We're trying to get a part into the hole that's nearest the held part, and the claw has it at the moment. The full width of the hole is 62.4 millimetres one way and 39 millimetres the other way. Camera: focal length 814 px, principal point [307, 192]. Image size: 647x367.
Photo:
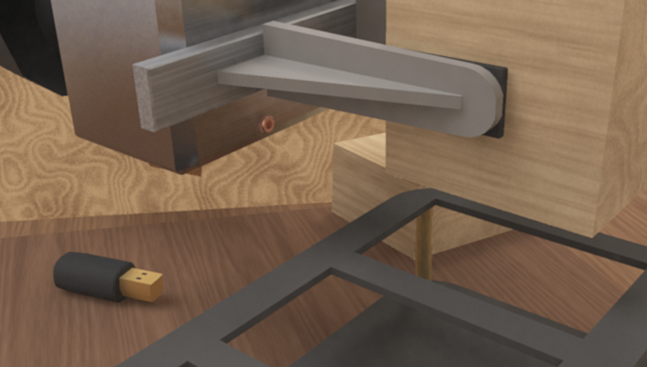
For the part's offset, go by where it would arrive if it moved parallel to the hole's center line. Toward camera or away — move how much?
4 mm toward the camera.

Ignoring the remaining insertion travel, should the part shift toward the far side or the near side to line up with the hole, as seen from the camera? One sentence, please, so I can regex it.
It should shift toward the near side.

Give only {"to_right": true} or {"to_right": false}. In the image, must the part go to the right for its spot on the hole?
{"to_right": false}

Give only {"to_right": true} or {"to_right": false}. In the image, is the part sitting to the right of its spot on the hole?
{"to_right": true}
